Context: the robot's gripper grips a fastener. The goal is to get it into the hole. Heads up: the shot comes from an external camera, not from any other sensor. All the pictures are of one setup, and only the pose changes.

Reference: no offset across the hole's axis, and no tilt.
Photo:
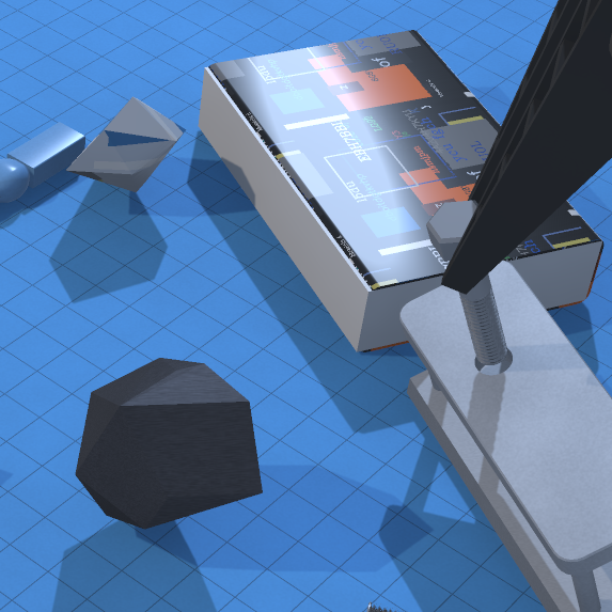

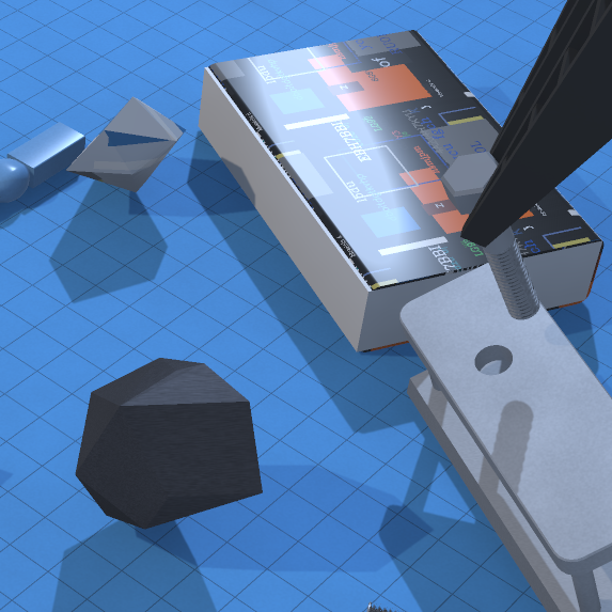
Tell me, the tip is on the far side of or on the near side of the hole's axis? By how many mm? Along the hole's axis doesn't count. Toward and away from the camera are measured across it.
4.9 mm to the far side
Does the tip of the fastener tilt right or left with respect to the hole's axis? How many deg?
5° right
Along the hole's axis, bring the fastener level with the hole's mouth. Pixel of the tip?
x=530, y=335
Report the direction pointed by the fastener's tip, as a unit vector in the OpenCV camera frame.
[0.38, 0.60, 0.71]
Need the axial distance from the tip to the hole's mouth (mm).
10.5

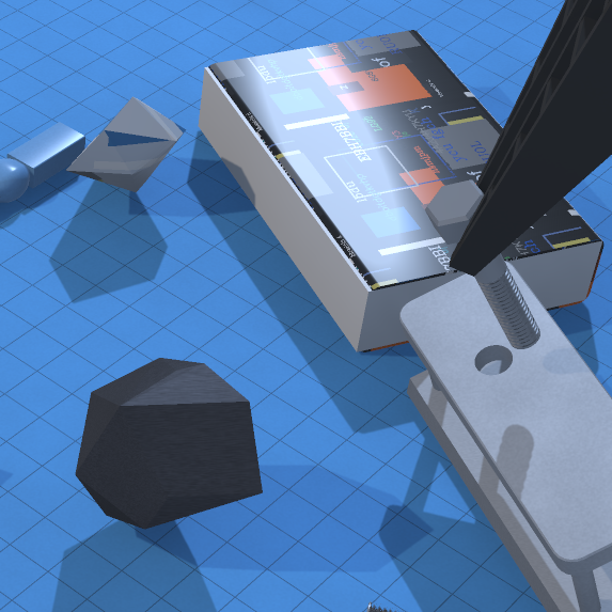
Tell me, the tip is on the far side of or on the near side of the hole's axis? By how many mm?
3.7 mm to the near side
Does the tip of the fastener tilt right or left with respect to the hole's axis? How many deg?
10° right
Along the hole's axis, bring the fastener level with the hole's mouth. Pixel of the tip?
x=531, y=362
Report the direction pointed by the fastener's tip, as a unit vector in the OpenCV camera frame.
[0.45, 0.61, 0.65]
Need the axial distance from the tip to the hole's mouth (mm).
9.9

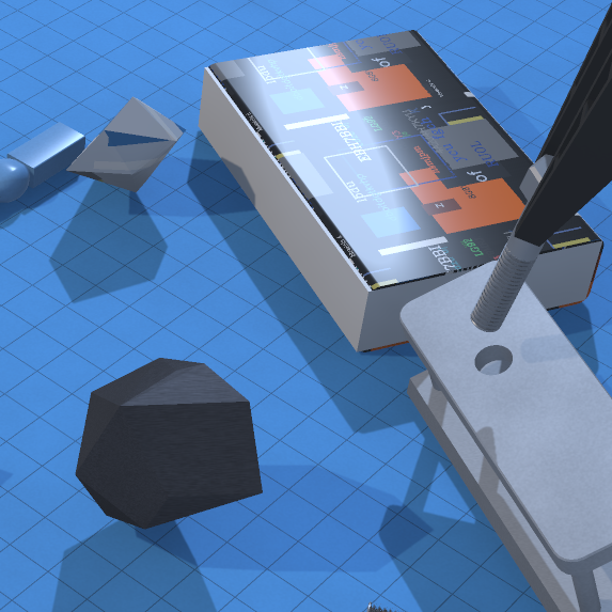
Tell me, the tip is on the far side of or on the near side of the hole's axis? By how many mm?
2.2 mm to the far side
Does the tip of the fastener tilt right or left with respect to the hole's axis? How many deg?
30° left
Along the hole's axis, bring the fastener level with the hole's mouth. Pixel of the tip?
x=493, y=353
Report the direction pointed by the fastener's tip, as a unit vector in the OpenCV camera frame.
[-0.23, 0.65, 0.73]
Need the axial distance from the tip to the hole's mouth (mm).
12.5

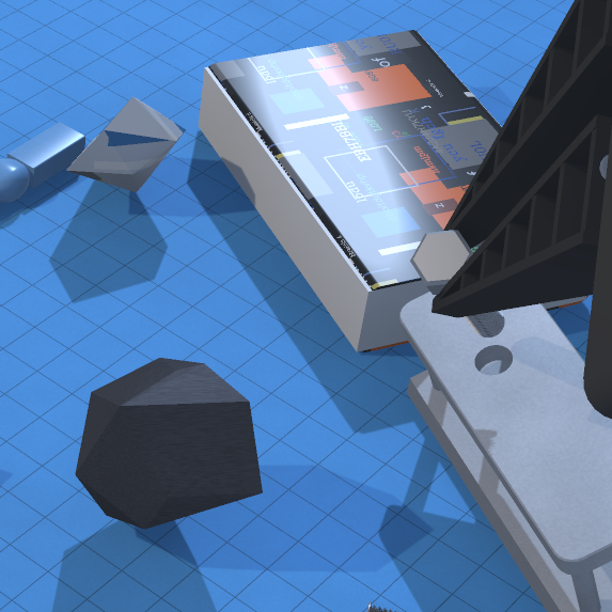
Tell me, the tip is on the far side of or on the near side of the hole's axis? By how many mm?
2.8 mm to the far side
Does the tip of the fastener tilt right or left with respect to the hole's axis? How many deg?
8° right
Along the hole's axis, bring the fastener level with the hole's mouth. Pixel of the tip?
x=496, y=350
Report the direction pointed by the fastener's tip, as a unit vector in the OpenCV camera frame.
[0.36, 0.27, 0.89]
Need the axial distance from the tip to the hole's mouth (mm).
10.7

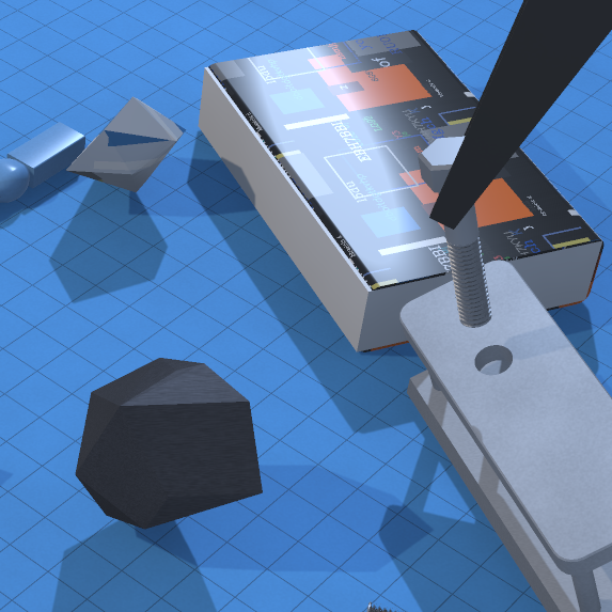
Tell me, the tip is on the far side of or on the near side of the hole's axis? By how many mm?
3.9 mm to the far side
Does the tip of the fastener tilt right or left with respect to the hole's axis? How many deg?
4° left
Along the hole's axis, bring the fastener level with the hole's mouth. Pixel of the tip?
x=484, y=349
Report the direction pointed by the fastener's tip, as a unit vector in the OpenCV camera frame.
[0.22, 0.75, 0.62]
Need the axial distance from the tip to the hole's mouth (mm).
12.4

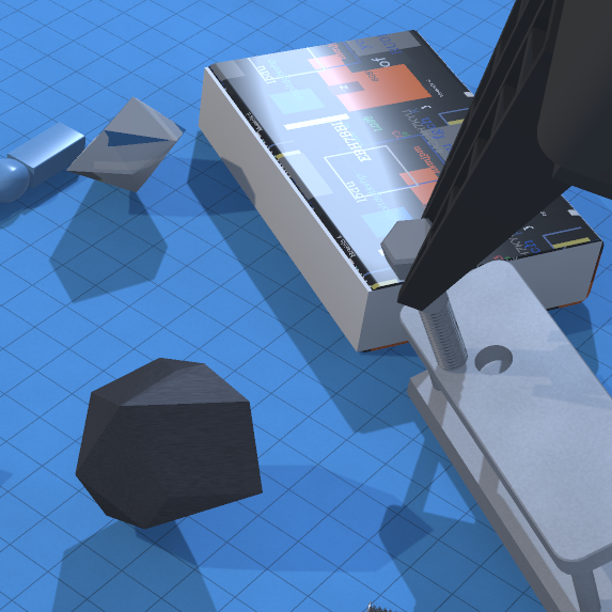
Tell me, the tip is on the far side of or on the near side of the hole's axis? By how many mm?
3.3 mm to the far side
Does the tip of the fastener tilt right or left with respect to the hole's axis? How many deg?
2° right
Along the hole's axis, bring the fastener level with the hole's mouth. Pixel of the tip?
x=453, y=360
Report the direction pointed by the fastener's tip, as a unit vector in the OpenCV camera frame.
[0.31, 0.54, 0.78]
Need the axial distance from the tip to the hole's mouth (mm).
0.9

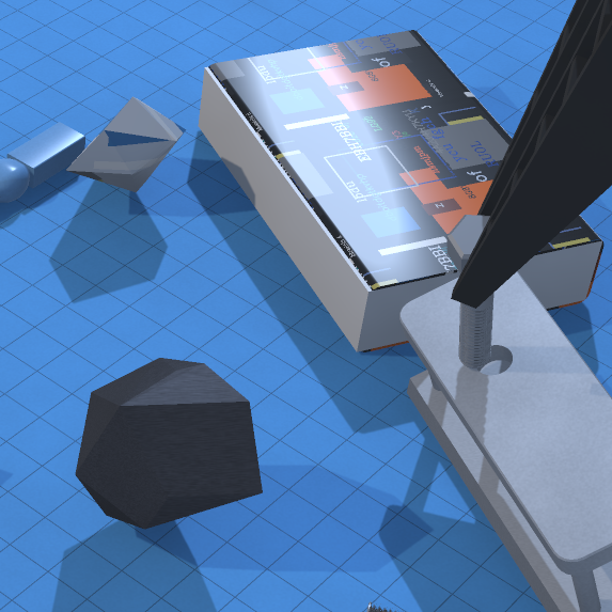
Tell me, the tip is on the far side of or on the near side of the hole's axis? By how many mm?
1.8 mm to the far side
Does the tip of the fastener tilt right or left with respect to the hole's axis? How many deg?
10° left
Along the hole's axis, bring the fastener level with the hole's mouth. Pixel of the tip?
x=475, y=358
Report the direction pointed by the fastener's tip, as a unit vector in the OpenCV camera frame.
[0.11, 0.54, 0.83]
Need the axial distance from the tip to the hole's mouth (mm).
1.2
